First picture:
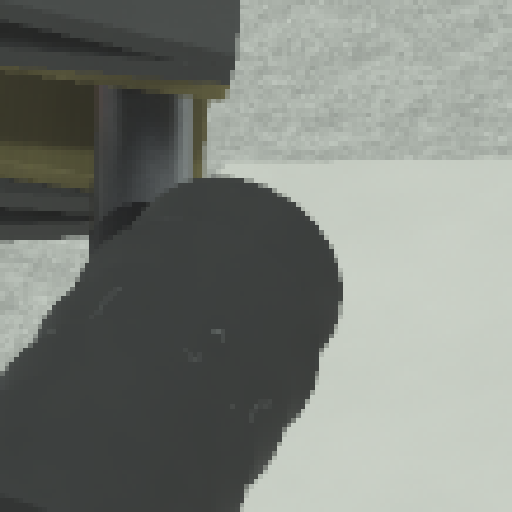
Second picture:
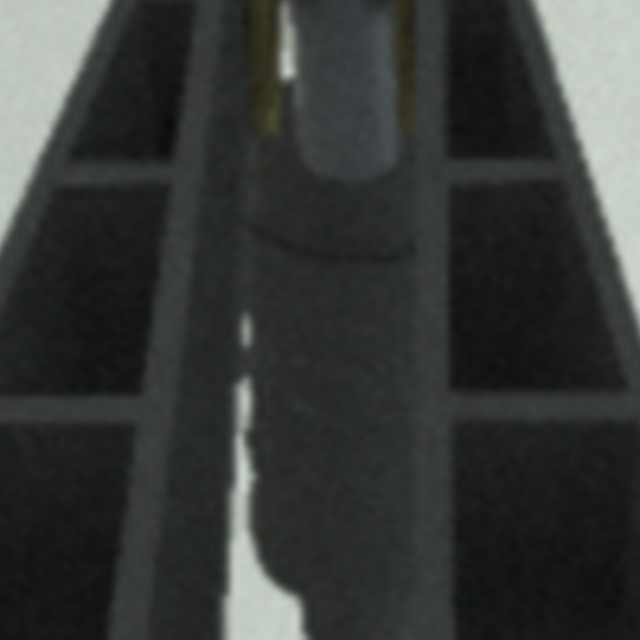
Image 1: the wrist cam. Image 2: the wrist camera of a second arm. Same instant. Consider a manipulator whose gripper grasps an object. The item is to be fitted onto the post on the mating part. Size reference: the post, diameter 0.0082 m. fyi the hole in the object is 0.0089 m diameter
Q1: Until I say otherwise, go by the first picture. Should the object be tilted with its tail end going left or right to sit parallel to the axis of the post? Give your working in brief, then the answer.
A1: Leading end at (231, 282)
20 mm back along its center line: (134, 422)
If it were straight, that would be at (234, 440)
The difference has a component of 99.9 px left
At about 13.78 px/mm, that's 99.9 / 13.78 = 7.2 mm
Its tail end leans asin(7.2 / 20) = 21° that way, so its leading end points right
So: right
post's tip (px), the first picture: (140, 247)
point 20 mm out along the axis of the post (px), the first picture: (137, 400)
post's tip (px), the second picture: (350, 141)
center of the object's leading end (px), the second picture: (360, 109)
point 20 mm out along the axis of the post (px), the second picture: (359, 300)
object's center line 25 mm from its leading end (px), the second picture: (360, 372)
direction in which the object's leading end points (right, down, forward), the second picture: [0.01, -0.93, -0.36]
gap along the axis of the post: 4.1 mm
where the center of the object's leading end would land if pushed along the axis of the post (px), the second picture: (359, 75)
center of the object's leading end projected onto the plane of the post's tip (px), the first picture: (230, 252)
